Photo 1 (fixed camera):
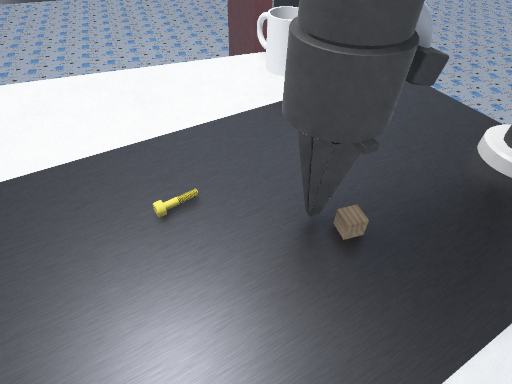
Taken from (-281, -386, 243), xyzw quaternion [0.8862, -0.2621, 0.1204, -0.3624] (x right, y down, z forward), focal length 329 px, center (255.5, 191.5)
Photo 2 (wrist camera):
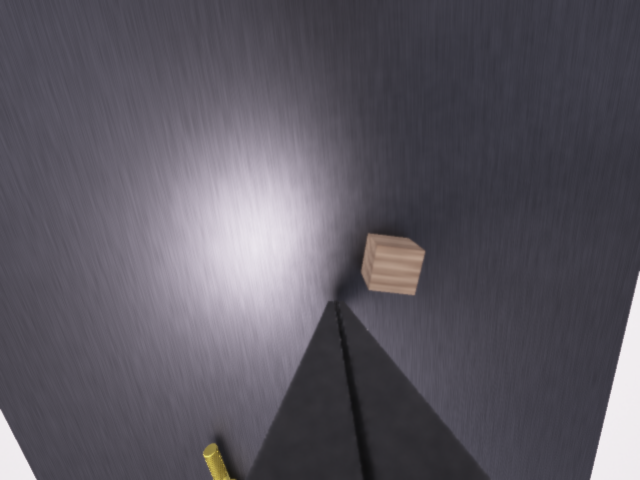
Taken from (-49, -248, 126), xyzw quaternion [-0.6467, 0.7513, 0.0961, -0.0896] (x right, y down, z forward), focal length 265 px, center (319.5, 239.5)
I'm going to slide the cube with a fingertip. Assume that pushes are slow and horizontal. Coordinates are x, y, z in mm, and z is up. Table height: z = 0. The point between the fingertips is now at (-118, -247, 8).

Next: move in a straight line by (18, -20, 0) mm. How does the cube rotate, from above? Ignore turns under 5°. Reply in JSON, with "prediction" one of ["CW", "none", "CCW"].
{"prediction": "CW"}
